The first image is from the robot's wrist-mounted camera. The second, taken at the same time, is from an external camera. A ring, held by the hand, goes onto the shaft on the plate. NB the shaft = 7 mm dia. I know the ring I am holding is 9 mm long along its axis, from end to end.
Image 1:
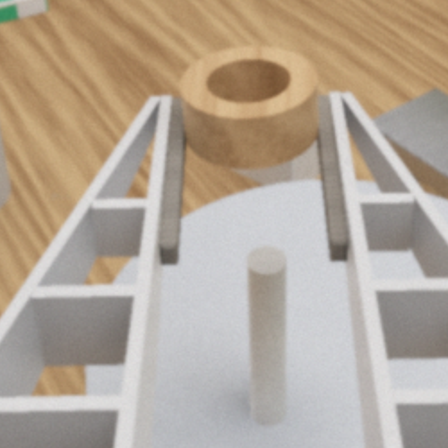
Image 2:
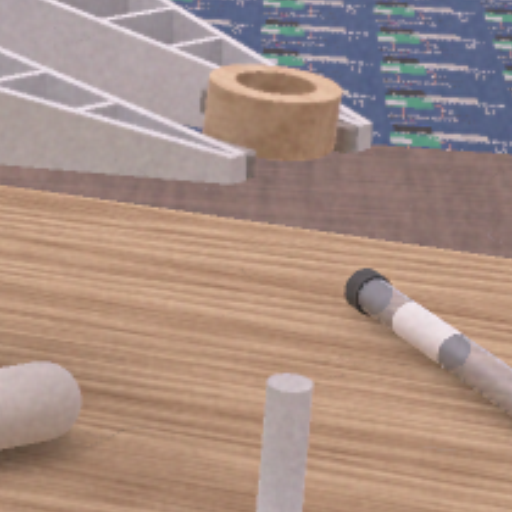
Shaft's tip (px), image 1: [266, 259]
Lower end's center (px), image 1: [252, 131]
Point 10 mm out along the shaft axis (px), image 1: [266, 215]
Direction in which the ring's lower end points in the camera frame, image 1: [0.06, 0.87, 0.49]
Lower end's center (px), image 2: [268, 140]
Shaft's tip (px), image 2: [290, 382]
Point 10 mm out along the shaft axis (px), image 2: [295, 320]
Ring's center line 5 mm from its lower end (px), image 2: [272, 107]
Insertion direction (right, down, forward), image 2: [-0.05, 0.92, 0.38]
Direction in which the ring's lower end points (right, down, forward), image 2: [-0.11, 0.92, 0.38]
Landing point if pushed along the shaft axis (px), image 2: [251, 358]
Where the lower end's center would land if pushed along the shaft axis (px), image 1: [255, 303]
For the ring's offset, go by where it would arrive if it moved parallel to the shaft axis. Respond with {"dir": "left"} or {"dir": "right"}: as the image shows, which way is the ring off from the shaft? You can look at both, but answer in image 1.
{"dir": "left"}
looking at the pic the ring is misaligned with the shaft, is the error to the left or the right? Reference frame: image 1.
to the left
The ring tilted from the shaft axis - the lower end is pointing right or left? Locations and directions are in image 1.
Right
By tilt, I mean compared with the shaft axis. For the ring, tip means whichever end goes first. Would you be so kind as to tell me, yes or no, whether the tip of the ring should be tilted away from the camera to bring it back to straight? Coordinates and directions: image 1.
Yes
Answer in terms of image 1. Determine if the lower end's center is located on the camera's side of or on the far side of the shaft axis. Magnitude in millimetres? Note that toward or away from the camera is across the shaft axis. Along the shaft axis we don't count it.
Camera's side, 10 mm
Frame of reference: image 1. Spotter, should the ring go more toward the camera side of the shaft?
No
